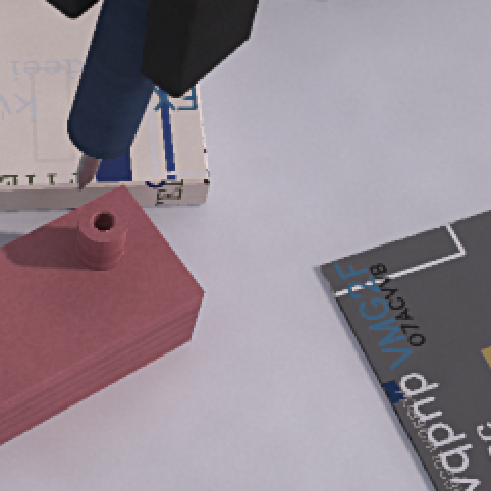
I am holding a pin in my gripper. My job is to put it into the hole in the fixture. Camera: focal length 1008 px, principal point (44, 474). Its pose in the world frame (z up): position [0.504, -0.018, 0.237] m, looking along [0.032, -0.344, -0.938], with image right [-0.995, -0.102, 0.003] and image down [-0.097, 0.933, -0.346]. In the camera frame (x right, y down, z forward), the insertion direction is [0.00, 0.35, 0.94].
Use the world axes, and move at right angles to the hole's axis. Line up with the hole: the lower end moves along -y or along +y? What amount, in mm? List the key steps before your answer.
Move right ≈ 4.1 mm, along [-1.00, -0.02, 0.00]
Move farther from the camera ≈ -1.5 mm, along [0.02, -1.00, 0.00]
y: 4.1 × -0.02 + -1.5 × -1.0 = 1.4 mm
So: +y, 1.4 mm

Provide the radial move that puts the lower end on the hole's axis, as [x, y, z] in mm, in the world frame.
[-4.1, 1.5, 0.0]

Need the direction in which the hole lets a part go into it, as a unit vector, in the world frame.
[0.00, 0.00, -1.00]

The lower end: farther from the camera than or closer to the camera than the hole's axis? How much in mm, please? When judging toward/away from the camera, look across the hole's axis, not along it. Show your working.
Lower end at (80, 189), hole at (103, 221)
Gap along the axis ≈ 5.8 mm
Pushed straight in, it lands at (78, 211)
Its miss has a component of 8.0 px farther from the camera
Scale that way ≈ 5.17 px/mm
Offset = 8.0 / 5.17 = 1.5 mm
So: Farther, 1.5 mm

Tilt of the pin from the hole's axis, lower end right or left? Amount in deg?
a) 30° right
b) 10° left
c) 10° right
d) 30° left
b

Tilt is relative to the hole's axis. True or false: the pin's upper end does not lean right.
false

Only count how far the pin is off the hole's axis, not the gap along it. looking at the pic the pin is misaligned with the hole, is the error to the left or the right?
to the left

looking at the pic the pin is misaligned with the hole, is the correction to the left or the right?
to the right
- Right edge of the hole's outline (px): (113, 221)
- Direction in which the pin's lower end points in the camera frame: [-0.17, 0.33, 0.93]
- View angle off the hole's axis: 34°
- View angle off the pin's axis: 37°
